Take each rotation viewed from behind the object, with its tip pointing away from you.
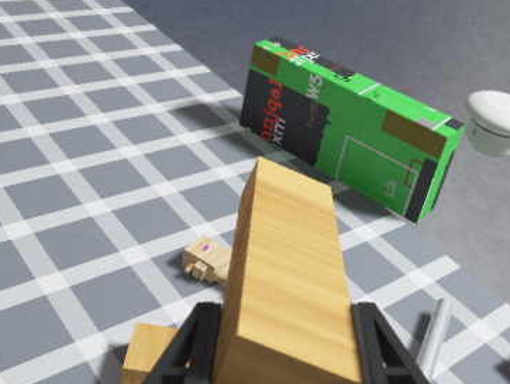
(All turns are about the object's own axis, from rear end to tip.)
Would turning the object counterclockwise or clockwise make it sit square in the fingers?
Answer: Counterclockwise
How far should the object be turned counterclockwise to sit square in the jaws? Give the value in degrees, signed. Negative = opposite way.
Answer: 24
